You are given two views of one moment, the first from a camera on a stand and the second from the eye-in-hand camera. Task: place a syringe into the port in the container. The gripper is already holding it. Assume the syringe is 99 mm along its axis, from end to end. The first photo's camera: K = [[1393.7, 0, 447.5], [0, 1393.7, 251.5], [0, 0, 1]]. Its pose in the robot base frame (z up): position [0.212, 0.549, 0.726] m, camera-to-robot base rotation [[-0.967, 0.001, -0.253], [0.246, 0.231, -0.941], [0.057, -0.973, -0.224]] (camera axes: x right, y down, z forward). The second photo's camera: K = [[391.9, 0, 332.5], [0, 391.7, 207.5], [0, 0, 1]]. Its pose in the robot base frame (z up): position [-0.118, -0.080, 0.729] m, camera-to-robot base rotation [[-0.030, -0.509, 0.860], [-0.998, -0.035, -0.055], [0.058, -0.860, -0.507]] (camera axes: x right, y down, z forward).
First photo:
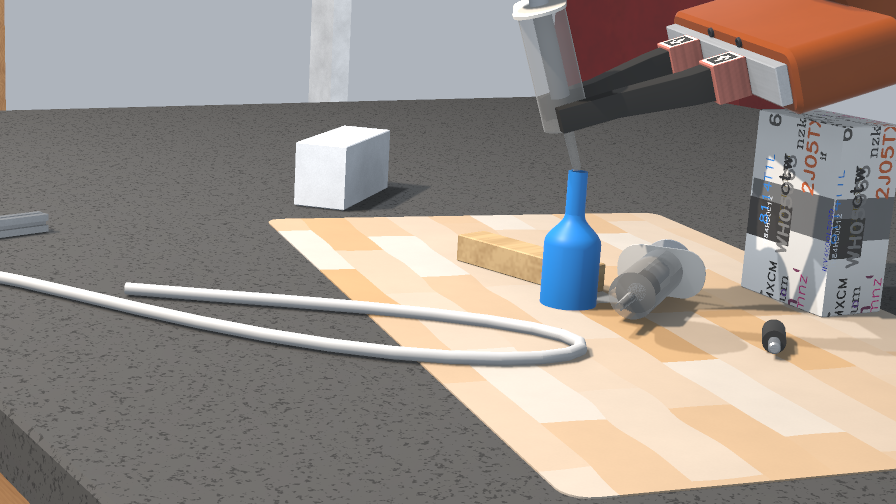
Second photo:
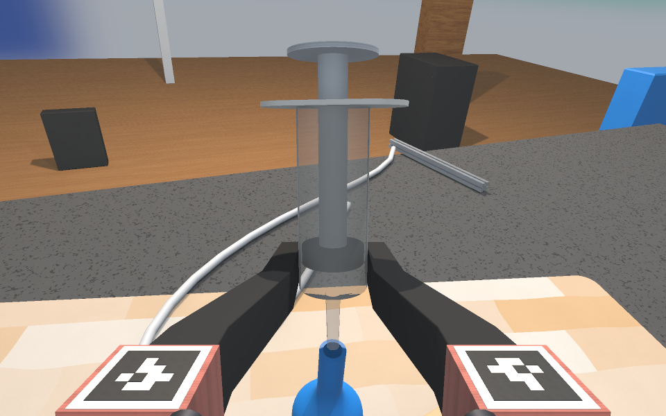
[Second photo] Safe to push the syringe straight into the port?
Not yet. Swing the syringe's upper end 4 degrees right and 18 degrees to the near side, pivoting on its lower end. Then push it straight in.
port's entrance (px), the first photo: [578, 171]
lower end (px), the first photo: [577, 169]
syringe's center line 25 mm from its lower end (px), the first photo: [566, 121]
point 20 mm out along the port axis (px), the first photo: [581, 131]
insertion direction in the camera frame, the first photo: [-0.06, 0.97, 0.22]
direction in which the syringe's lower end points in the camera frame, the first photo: [0.24, 0.91, 0.34]
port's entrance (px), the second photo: [332, 350]
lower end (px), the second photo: [333, 346]
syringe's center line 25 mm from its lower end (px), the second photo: [333, 280]
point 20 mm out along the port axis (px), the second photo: [336, 308]
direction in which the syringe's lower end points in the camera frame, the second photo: [0.00, 0.98, 0.21]
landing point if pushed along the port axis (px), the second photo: [332, 348]
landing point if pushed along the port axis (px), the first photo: [577, 171]

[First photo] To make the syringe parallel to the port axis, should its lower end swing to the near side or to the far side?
near side

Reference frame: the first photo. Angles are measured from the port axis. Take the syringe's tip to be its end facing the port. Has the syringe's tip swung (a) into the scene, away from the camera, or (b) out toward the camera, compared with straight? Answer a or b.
a
